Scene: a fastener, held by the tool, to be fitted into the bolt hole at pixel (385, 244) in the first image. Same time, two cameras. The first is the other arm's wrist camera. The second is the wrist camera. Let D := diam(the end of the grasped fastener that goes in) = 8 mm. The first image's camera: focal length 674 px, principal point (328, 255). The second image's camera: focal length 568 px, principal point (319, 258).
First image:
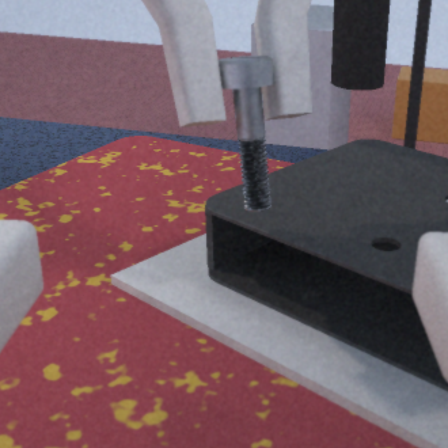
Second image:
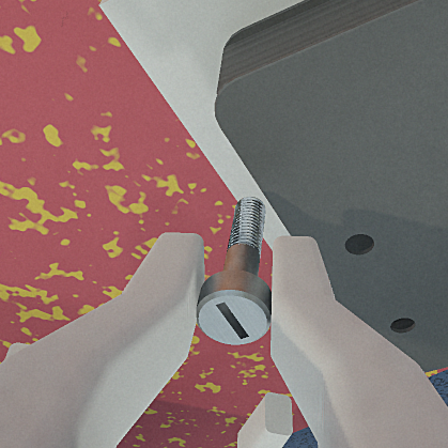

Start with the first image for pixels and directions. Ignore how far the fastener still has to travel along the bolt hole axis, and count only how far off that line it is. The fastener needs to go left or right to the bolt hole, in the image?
Right
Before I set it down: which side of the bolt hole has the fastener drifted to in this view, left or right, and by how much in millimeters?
Left, 37 millimeters
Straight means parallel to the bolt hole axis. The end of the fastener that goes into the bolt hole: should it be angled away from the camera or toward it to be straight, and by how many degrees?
Away from the camera, 7°
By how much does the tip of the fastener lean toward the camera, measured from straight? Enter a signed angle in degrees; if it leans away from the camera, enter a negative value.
7°
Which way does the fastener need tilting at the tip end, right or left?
Left
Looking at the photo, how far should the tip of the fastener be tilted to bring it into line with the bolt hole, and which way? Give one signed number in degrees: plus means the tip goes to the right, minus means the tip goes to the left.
-6°
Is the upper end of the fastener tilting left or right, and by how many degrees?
Left, 6 degrees
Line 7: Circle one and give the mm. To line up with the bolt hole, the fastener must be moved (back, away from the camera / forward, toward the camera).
Forward, toward the camera, 4 mm
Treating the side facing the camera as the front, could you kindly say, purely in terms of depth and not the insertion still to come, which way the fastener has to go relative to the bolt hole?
Toward the front
